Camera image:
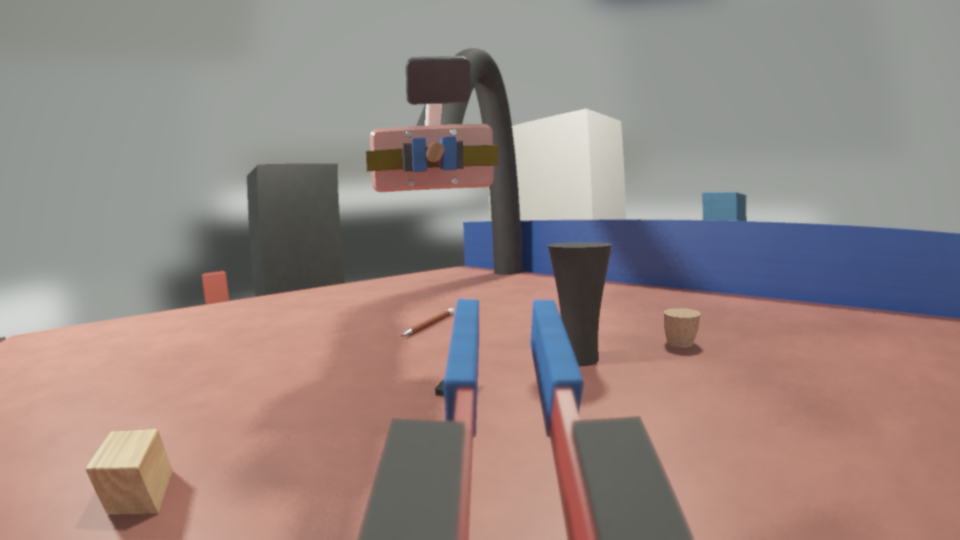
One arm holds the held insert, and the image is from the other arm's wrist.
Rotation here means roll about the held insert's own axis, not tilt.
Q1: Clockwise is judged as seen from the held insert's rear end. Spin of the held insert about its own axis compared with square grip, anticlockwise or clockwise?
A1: anticlockwise

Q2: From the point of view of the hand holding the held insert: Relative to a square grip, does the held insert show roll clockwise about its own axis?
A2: no
